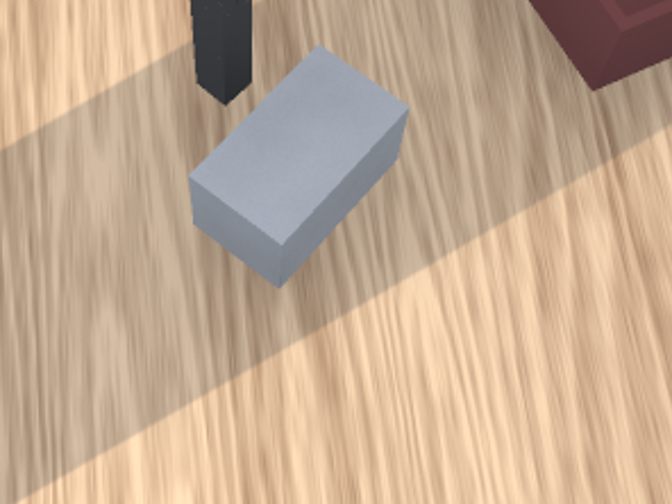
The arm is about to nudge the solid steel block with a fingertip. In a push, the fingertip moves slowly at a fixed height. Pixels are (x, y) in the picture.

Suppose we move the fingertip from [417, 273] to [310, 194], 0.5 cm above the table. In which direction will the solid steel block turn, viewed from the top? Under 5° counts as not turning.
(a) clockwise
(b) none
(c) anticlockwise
b
